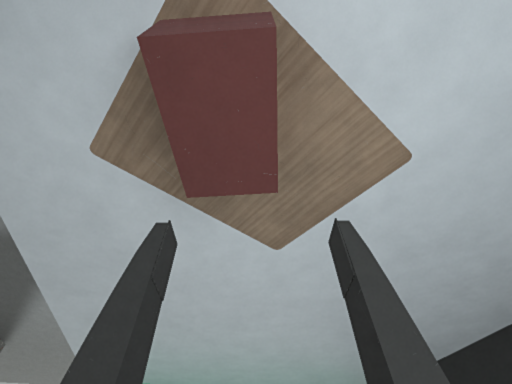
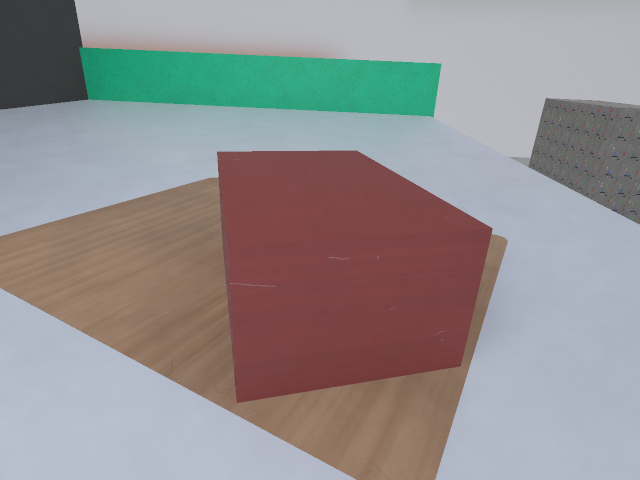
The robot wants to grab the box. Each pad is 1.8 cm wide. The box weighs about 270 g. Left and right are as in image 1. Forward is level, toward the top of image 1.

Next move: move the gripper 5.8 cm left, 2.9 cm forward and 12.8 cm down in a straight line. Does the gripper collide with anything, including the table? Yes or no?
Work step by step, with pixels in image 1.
Path of the gripper's tip: (253, 231) to (175, 78)
Height above the table: 20.5 cm to 7.6 cm
Nothing is in the way.
Answer: No
